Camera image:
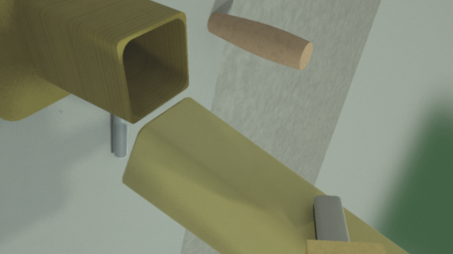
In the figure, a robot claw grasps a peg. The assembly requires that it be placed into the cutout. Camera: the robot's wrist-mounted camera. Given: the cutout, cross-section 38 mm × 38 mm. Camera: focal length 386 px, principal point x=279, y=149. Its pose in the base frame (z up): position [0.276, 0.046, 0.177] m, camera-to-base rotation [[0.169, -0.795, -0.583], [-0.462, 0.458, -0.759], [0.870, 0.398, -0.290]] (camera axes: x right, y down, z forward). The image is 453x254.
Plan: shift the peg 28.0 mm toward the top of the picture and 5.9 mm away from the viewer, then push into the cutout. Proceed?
Not yet. Tilt the peg's rear end 11° toward the top of the picture and 16° toward the viewer, pivoting on its leading end. Twist it 9° anticlockwise, as seen from its rear end. Then make that move, and guide it straight in.
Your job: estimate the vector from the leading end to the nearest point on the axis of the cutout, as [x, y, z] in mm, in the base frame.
[18.1, -22.1, 0.0]
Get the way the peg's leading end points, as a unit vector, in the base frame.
[0.32, 0.10, -0.94]
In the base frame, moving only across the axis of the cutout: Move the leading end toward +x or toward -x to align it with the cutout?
+x
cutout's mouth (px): x=159, y=68
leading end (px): x=155, y=137
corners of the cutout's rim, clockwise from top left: x=120, y=44, x=184, y=14, x=187, y=86, x=133, y=122
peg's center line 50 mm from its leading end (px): x=252, y=207
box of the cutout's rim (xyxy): [120, 14, 187, 122]
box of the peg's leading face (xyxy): [120, 95, 188, 182]
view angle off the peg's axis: 74°
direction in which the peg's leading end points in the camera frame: [-0.81, -0.58, 0.01]
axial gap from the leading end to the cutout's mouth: 17.5 mm
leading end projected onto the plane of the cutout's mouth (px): x=123, y=122
